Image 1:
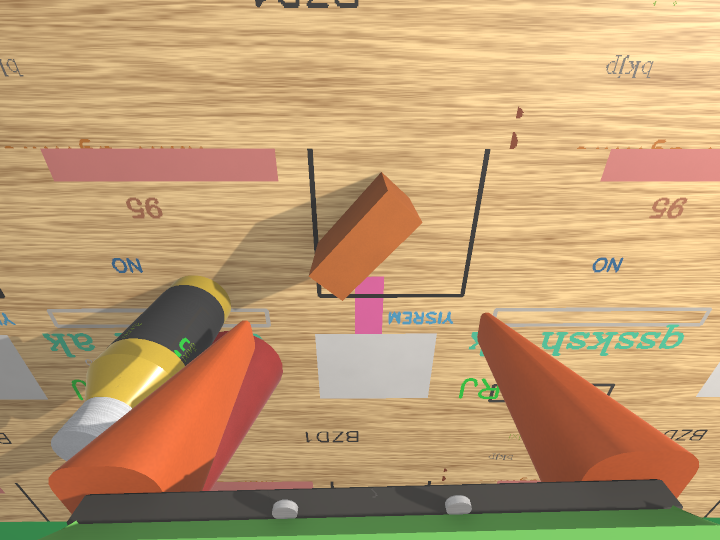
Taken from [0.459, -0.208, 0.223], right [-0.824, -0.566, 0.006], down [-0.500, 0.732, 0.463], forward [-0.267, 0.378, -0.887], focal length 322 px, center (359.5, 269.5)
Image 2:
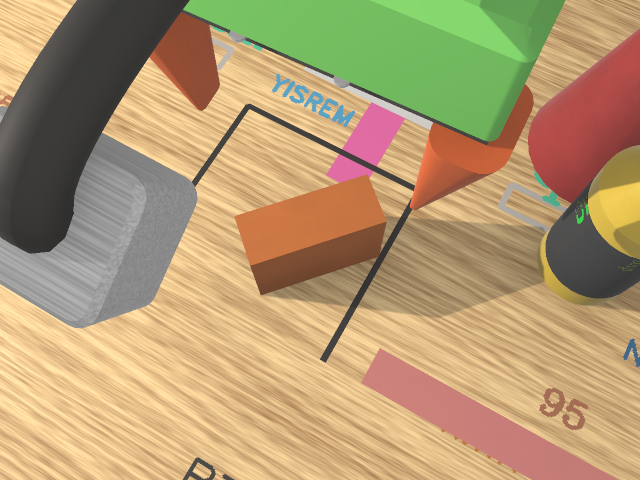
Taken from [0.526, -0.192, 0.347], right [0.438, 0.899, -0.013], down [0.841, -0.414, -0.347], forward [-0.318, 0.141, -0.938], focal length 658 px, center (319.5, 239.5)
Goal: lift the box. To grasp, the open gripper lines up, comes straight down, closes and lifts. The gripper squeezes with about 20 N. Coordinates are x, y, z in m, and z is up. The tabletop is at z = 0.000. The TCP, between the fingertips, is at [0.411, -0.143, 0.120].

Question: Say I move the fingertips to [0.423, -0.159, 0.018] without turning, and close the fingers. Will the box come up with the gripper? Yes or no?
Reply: Yes
